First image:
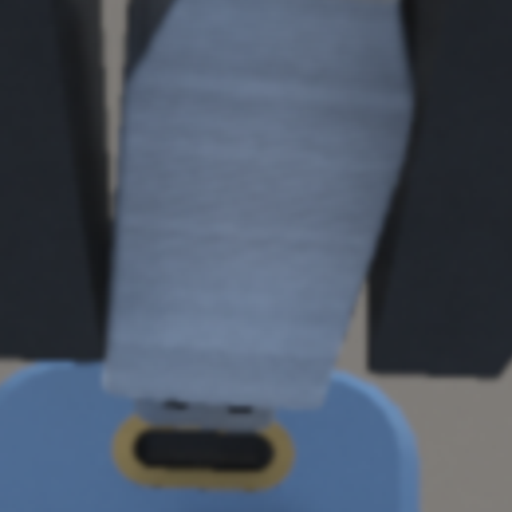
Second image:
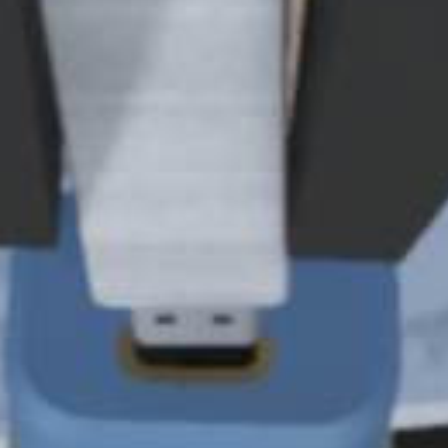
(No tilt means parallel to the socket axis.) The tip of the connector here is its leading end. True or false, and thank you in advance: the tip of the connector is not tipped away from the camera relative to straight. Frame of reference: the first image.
False
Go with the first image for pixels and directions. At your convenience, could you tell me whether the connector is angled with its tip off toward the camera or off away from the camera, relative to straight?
Away
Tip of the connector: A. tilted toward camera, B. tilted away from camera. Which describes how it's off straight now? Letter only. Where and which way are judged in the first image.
B
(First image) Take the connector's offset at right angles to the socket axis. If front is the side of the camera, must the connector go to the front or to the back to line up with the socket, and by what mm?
To the front, 1 mm.
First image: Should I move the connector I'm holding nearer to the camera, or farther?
I should move it nearer.
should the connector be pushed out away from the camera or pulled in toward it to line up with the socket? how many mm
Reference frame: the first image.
pulled in toward the camera, 1 mm
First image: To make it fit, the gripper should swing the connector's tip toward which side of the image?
Right
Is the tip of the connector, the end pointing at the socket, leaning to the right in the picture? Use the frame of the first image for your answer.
No
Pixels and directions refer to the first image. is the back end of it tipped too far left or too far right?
right
